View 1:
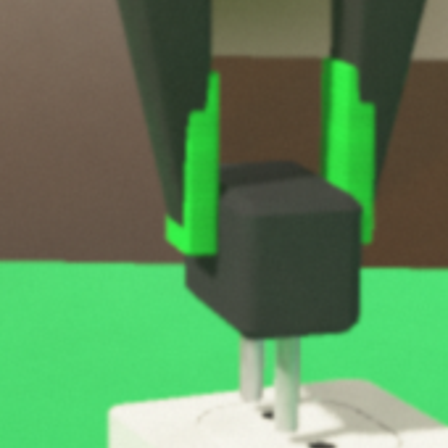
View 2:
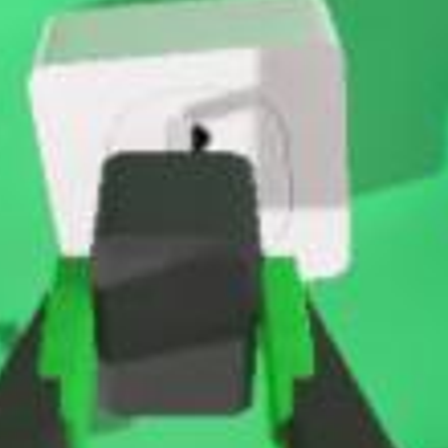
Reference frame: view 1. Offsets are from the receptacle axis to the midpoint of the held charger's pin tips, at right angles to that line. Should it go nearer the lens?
Yes
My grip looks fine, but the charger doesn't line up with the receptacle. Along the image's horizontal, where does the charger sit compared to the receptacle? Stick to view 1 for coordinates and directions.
To the left of it.
